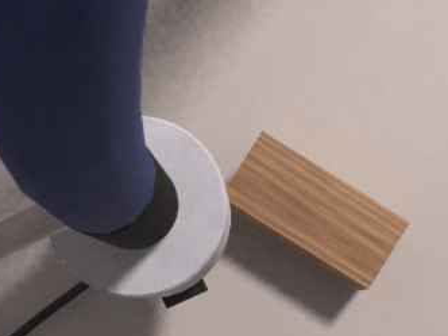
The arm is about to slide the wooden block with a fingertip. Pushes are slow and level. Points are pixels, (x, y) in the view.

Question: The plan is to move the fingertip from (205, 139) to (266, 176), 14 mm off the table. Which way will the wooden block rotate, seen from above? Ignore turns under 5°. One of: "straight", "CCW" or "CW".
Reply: straight
